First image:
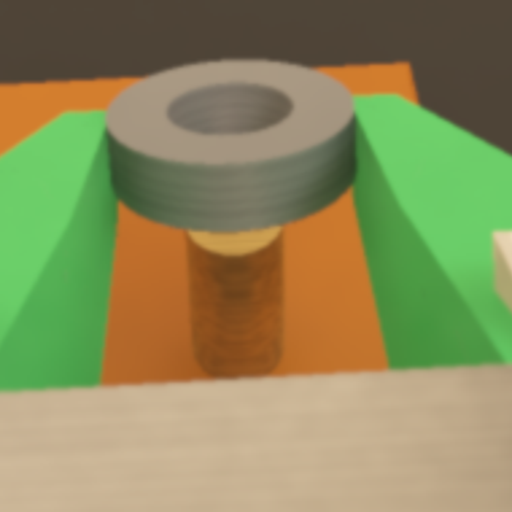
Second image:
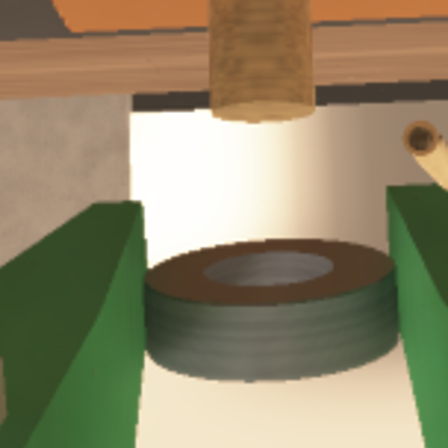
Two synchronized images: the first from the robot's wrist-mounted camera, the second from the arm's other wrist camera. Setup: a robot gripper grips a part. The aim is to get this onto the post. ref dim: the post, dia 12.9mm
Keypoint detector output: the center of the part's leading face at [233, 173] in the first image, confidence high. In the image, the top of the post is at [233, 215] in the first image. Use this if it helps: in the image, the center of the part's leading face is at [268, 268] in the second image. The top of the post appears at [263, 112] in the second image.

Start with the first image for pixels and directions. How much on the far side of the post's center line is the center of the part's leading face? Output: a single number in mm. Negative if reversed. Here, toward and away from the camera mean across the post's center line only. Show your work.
The first image: leading end at [233, 173], post at [233, 215]
The second image: leading end at [268, 268], post at [263, 112]
Let g be the gap along the axis, d the offset away from the first image's camera, and s the offset to the right in the first image
s ≈ 0.2 mm
In the first image it looks 4.8 mm out along the axis: 0.67 g + 0.74 d = 4.8
In the second image it looks 17.2 mm out along the axis: 0.98 g + 0.2 d = 17.2
Solving: g = 19.9 mm, d = -11.5 mm
Answer: -11.5
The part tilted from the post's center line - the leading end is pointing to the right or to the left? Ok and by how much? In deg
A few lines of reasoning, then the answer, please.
Leading end at [233, 173]
10 mm back along its center line: [228, 92]
If it were straight, that would be at [231, 109]
The difference has a component of 2.1 px to the left
At about 8.92 px/mm, that's 2.1 / 8.92 = 0.2 mm
Its back end leans asin(0.2 / 10) = 1° that way, so its leading end points to the right
Answer: 1° right
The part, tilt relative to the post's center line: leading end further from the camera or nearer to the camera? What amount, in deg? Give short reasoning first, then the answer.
If it were straight, the part would be seen about 44° from end-on
It's seen about 64° from end-on
Its back end leans 64 - 44 = 20° further from the camera, so its leading end points nearer to the camera
Answer: 20° nearer
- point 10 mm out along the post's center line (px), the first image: [231, 160]
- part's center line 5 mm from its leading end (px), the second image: [271, 312]
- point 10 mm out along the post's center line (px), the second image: [266, 194]
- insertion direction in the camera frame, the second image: [-0.03, -0.95, 0.30]
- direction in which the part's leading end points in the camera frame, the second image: [-0.06, -1.00, -0.04]
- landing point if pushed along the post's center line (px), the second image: [262, 92]
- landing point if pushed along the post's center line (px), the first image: [237, 287]
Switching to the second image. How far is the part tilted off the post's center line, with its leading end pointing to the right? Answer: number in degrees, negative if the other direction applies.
-1
